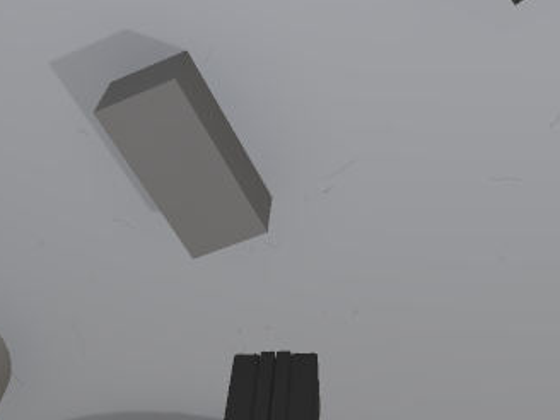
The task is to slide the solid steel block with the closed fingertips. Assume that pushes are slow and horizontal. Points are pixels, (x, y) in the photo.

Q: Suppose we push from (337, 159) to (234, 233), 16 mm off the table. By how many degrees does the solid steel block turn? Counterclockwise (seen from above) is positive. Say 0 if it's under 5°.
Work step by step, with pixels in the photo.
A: In the photo, it goes mostly left.
The center of mass is at (190, 158). Projected to the push's height, it's at (188, 162).
The push's line passes below the center of mass.
Pushing left, below the center of mass, turns it clockwise.
Answer: -25
